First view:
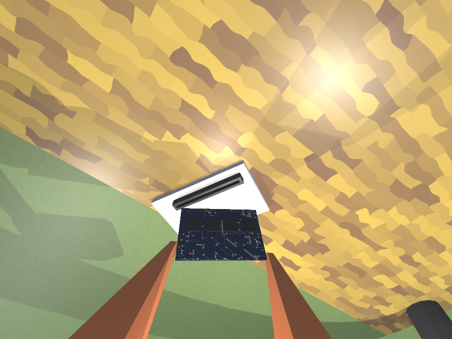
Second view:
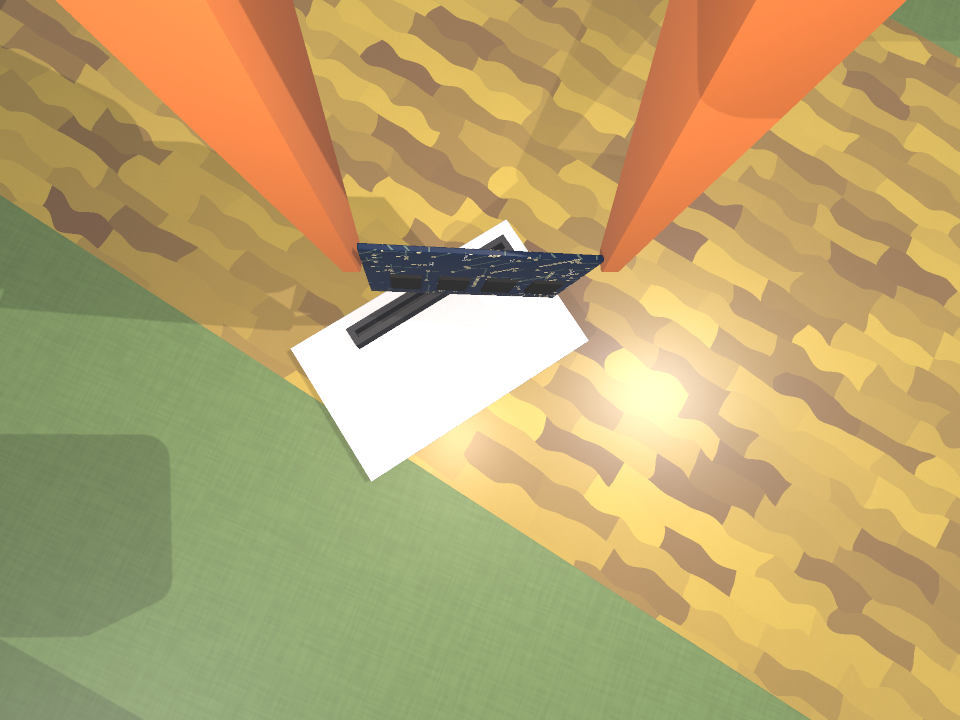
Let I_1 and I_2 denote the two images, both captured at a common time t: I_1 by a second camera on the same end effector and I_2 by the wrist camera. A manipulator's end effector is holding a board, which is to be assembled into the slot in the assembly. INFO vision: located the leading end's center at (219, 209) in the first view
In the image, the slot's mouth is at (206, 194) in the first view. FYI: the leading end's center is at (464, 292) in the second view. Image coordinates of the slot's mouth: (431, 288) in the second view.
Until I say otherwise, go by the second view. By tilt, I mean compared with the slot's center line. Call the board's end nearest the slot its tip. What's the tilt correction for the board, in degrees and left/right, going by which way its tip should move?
5° right
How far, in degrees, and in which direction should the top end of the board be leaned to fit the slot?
5° to the left
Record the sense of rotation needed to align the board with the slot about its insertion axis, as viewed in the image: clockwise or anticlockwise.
anticlockwise
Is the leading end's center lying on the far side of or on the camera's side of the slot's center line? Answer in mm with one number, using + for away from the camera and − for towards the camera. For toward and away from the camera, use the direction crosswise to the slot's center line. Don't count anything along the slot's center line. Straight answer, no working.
-5.5
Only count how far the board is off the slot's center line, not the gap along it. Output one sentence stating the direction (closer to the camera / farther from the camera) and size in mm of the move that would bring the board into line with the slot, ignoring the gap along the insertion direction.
Move it 5.5 mm farther from the camera.
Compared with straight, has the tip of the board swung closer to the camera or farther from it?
farther
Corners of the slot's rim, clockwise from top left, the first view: (175, 206), (238, 180), (240, 182), (177, 208)
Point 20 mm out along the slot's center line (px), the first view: (204, 210)
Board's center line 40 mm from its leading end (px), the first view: (221, 251)
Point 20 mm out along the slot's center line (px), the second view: (428, 270)
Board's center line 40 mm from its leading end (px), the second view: (481, 259)
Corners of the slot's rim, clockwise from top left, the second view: (354, 330), (501, 242), (505, 247), (358, 337)
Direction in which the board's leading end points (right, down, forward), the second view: [-0.14, 0.08, 0.99]
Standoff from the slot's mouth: 11.9 mm
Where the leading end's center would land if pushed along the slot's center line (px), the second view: (463, 301)
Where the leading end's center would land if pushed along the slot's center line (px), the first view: (219, 200)
